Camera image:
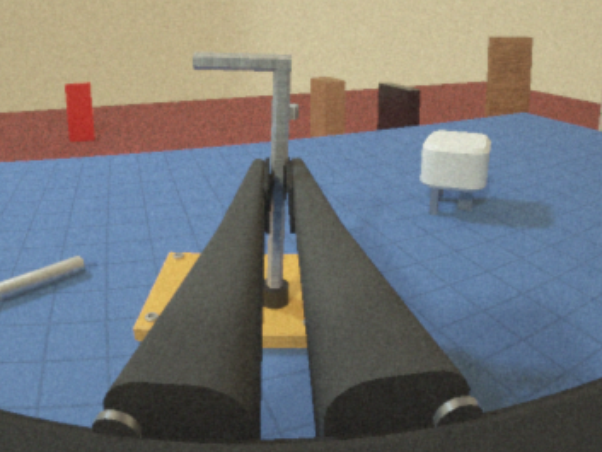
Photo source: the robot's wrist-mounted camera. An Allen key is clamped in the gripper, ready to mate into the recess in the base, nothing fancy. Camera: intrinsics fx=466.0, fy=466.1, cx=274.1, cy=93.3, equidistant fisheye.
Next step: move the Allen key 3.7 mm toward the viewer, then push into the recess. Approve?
Not yet. That move goes the wrong way. Tilt the Allen key's upper end 2.5 degrees to the left, pivoting on its leading end. Shift the Allen key 3.7 mm away from the viewer. Then slide it straight in.
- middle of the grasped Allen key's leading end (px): (274, 285)
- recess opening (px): (274, 284)
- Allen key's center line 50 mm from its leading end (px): (279, 147)
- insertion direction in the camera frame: [0.01, 0.99, 0.16]
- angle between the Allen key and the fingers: 89.7 degrees
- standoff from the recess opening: 1.9 mm
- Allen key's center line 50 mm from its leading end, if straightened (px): (272, 147)
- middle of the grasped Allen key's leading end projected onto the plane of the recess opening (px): (274, 290)
